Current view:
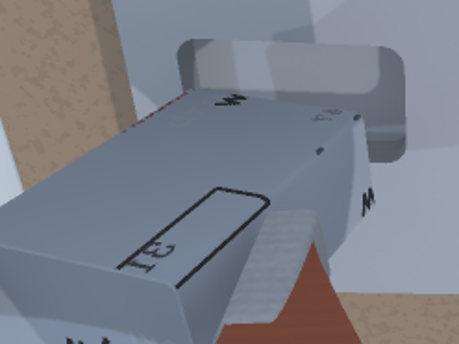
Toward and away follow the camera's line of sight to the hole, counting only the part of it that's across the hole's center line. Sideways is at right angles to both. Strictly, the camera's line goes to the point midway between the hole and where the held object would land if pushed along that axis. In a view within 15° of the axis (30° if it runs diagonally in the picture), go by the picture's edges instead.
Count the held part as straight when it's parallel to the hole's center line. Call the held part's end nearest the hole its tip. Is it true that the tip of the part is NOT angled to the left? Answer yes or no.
yes
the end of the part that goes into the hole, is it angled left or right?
right
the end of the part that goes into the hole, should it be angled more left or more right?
left
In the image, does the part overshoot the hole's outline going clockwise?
No.
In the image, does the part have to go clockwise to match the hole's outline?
Yes.
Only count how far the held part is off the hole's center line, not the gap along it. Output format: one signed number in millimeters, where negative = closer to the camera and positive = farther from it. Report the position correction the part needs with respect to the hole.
-2.7
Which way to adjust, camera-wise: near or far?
Near.
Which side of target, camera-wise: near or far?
Far.
